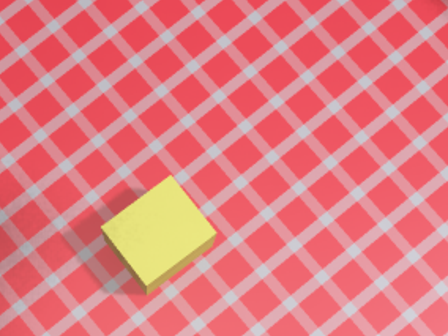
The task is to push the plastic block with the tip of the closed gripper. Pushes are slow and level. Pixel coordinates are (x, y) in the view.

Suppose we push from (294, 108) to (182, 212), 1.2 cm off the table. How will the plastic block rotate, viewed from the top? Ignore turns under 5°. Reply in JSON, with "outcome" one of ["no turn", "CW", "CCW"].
{"outcome": "no turn"}
